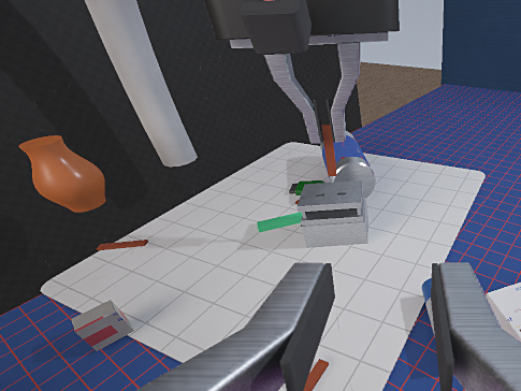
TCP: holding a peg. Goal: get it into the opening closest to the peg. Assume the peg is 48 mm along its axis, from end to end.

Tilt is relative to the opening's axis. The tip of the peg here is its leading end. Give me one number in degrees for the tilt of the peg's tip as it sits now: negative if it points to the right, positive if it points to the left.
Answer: +4°
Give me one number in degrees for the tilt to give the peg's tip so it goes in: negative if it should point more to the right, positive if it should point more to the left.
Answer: -4°
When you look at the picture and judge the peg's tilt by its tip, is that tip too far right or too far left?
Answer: The tip is too far left.
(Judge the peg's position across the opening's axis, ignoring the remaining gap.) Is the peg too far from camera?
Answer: No
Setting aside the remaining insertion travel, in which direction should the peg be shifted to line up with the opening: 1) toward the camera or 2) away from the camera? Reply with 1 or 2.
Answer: 2
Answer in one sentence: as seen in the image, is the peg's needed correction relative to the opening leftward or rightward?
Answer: Its needed correction is rightward.
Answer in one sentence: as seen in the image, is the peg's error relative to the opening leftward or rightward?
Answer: Its error is leftward.
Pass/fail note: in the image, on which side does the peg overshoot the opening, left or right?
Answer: Left
